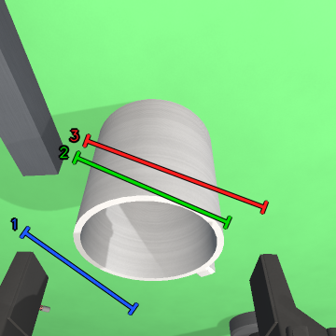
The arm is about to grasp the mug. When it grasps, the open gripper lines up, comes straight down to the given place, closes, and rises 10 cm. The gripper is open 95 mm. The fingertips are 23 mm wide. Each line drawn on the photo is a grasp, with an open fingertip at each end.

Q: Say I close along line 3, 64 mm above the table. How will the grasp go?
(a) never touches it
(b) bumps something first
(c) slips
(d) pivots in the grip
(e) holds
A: c
